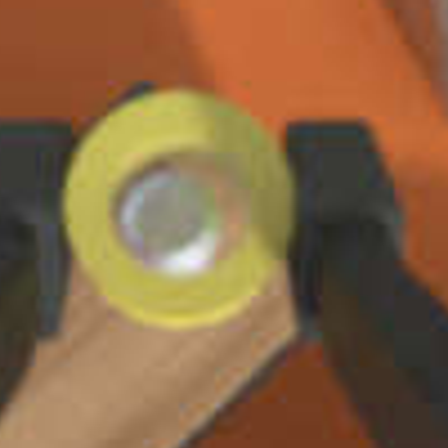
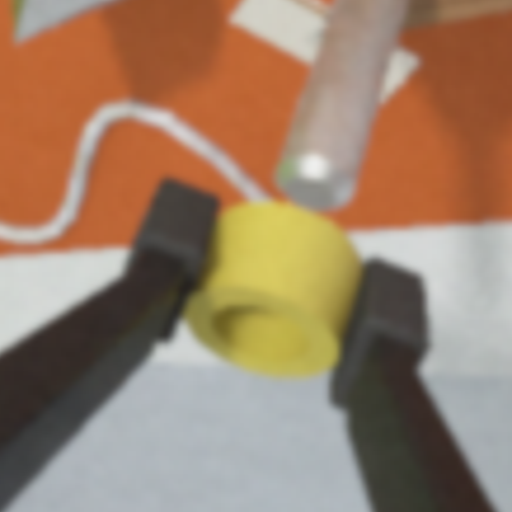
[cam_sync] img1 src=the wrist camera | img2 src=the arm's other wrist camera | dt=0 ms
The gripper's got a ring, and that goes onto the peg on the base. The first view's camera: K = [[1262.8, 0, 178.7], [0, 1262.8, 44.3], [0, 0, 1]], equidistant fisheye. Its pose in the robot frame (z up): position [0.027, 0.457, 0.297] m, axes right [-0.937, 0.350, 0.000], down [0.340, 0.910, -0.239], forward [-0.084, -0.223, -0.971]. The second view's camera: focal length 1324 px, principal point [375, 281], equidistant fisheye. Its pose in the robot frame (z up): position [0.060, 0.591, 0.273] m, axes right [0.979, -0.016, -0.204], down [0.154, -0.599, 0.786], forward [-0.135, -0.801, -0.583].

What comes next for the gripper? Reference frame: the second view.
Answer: Shift the ring 0.7 mm to the right and 1.7 mm further from the camera. Then slide it straight on.
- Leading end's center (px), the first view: [178, 224]
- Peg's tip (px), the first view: [171, 220]
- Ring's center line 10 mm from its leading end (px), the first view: [179, 210]
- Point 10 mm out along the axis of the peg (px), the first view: [170, 211]
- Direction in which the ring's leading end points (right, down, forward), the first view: [-0.01, 0.27, 0.96]
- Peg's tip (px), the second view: [310, 194]
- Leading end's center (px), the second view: [288, 250]
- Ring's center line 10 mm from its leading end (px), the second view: [268, 308]
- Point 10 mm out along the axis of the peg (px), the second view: [294, 246]
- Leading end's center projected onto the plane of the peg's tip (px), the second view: [308, 185]
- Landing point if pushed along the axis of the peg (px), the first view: [178, 234]
